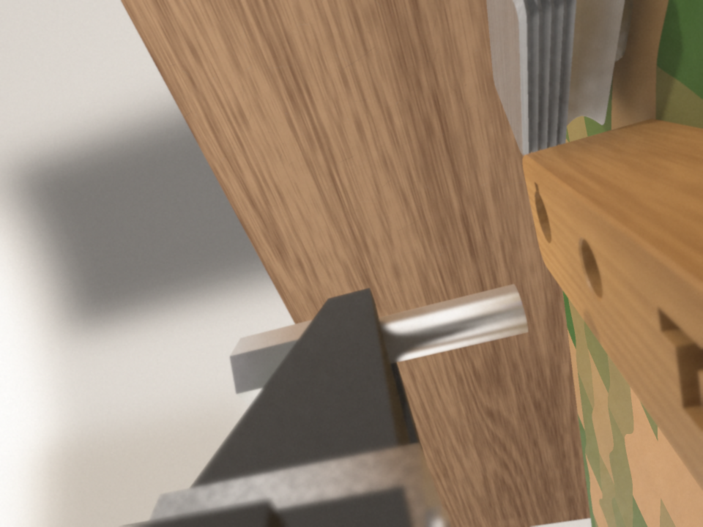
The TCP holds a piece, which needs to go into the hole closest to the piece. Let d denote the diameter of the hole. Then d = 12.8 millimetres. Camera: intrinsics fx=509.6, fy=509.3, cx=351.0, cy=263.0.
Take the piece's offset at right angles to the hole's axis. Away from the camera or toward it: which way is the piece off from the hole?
away
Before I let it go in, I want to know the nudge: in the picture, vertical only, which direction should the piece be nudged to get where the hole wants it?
Up
